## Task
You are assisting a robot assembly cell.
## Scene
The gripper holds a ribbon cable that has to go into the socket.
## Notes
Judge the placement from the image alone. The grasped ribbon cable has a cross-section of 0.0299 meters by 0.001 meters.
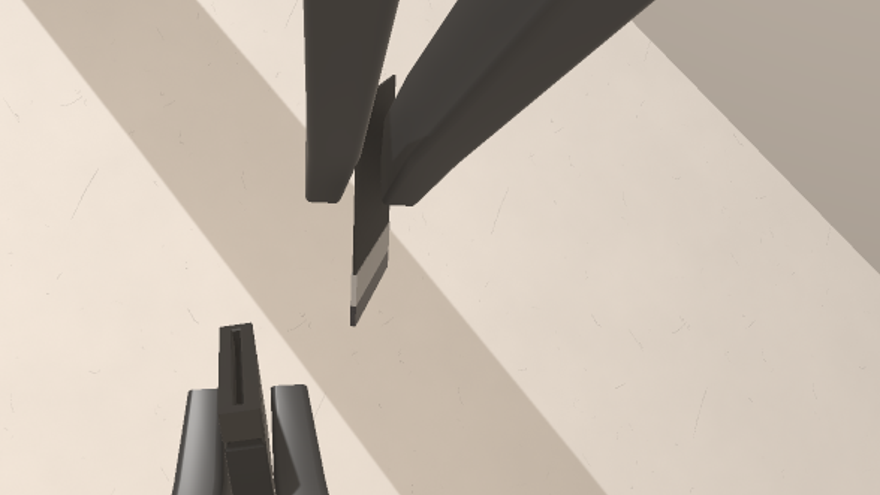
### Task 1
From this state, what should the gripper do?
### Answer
Tilt the ribbon cable's rear end 6 deg left and 4 deg away from the camera, pivoting on its leading end. Roll it 23 deg counterclockwise, as seen from its rear end. Shift the ribbon cable 25.7 mm left and 22.0 mm towards the camera. Then guide it straight in.
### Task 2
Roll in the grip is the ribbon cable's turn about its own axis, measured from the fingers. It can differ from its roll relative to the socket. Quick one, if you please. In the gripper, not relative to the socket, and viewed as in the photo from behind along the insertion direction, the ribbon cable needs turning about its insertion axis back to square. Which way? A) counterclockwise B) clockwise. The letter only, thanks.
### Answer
A
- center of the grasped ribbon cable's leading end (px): (370, 293)
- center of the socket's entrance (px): (237, 362)
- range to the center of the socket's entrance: 12.1 cm
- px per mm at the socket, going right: 5.7
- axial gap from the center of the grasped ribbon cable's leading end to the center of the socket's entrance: 1.5 mm
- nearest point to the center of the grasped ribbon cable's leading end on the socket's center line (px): (236, 354)
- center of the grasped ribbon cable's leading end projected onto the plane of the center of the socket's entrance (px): (371, 300)
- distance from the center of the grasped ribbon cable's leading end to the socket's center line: 33.8 mm
